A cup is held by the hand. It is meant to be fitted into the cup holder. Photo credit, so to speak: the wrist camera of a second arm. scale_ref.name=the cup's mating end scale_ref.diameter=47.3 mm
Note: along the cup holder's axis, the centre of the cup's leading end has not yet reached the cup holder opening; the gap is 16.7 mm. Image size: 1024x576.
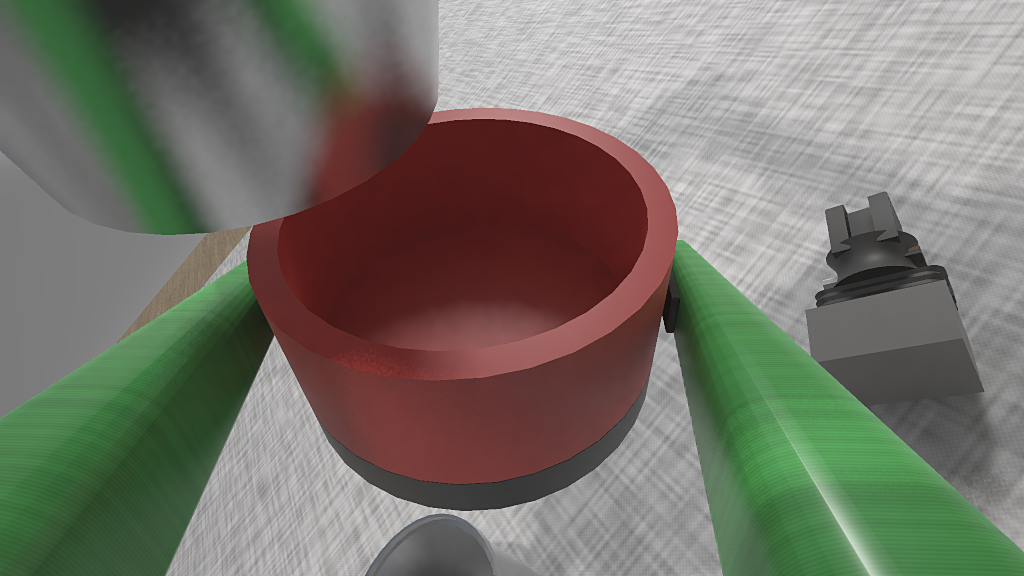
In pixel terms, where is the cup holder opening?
(464, 209)

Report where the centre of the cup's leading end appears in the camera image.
(249, 101)

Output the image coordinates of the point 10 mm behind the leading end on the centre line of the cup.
(215, 22)

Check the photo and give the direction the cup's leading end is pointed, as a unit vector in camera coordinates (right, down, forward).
[0.03, 0.65, 0.76]

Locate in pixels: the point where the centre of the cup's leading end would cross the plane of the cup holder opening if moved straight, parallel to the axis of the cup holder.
(291, 209)

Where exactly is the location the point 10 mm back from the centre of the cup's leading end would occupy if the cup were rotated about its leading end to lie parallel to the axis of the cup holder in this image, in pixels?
(217, 19)

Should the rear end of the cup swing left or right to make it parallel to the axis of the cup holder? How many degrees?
1° right

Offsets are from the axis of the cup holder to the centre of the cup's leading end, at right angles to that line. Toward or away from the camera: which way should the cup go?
Toward the camera

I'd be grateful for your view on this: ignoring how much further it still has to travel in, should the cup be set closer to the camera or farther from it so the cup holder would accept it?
closer

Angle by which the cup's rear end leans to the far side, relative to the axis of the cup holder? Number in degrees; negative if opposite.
-5

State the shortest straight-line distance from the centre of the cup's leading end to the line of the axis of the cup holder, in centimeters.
2.5
